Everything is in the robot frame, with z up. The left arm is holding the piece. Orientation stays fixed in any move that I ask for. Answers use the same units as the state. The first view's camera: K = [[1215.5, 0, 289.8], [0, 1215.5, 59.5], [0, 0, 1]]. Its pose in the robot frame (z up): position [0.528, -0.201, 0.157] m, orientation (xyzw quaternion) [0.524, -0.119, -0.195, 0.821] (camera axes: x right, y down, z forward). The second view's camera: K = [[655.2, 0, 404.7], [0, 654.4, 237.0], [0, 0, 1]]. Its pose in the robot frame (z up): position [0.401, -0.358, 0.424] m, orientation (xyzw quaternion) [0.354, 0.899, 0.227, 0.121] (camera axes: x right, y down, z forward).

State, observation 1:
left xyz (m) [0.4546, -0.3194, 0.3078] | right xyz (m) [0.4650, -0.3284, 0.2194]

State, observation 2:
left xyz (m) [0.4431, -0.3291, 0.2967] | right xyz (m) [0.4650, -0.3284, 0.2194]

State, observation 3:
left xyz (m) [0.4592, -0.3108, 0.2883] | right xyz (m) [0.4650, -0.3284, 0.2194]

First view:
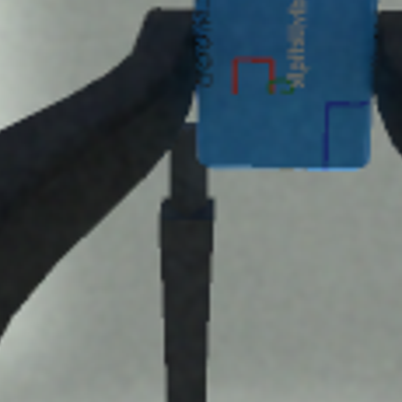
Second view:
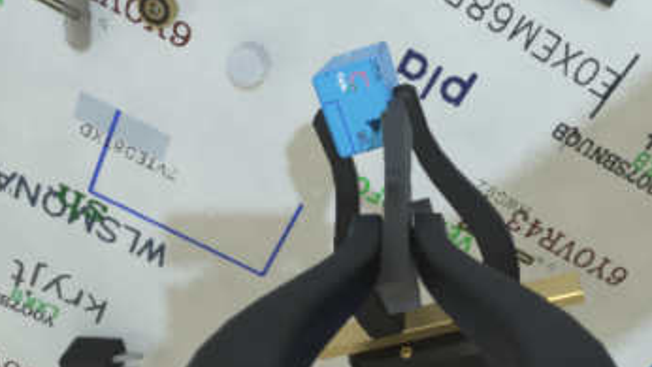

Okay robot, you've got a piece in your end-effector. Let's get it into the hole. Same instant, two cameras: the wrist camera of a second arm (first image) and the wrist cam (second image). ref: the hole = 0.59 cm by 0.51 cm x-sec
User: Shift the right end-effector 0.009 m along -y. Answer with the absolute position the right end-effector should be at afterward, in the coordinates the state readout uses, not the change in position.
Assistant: [0.4650, -0.3374, 0.2194]
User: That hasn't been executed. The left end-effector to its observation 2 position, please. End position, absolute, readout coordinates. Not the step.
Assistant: [0.4431, -0.3291, 0.2967]
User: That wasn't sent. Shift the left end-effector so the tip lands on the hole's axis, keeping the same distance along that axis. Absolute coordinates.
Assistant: [0.4692, -0.3103, 0.2887]
